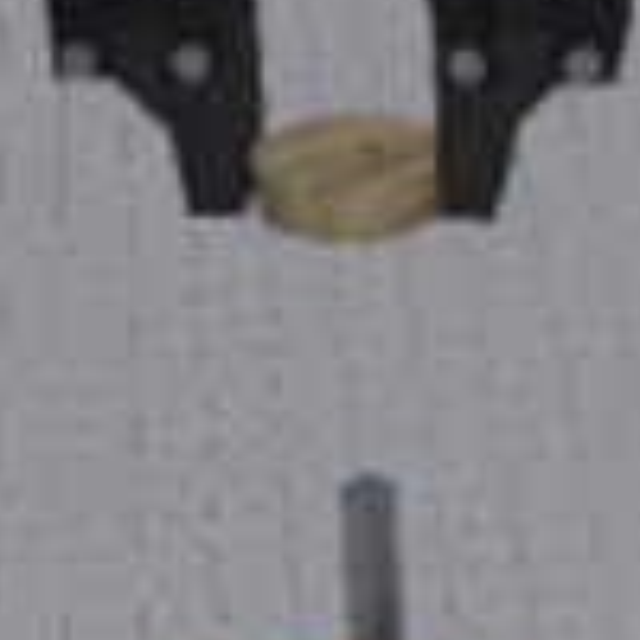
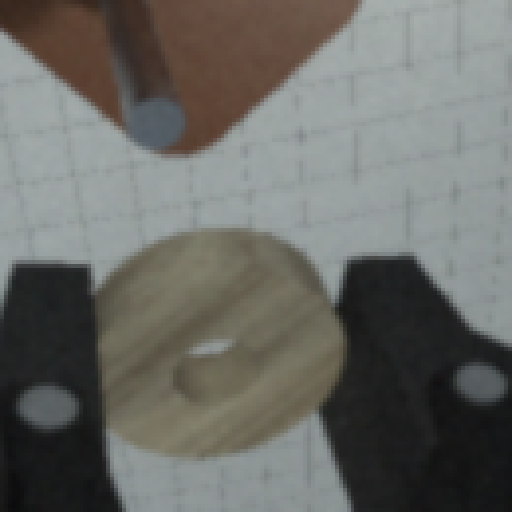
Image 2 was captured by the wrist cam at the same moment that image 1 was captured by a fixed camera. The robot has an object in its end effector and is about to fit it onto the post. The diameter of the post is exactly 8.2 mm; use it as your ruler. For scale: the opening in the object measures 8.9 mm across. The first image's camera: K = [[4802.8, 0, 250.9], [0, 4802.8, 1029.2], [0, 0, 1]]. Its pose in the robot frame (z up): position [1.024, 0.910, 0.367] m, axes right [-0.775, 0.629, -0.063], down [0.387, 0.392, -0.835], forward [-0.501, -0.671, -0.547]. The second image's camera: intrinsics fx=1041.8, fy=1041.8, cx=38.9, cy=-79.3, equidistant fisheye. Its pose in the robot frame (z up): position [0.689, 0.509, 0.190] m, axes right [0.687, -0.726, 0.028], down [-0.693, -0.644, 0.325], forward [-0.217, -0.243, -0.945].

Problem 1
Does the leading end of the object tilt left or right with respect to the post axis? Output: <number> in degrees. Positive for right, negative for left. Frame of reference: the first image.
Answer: 0
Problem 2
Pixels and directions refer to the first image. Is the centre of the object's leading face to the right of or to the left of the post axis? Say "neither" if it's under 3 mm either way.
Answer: neither
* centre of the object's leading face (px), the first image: (352, 204)
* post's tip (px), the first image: (368, 488)
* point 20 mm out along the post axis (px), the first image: (361, 356)
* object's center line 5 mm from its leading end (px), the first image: (351, 169)
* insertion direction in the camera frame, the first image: [0.06, 0.83, 0.55]
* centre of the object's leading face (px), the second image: (206, 324)
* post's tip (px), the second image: (155, 124)
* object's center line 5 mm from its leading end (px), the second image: (213, 356)
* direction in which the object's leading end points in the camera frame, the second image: [-0.02, -0.32, 0.95]
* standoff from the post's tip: 42 mm
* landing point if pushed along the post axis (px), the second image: (156, 125)
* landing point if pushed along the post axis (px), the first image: (368, 487)
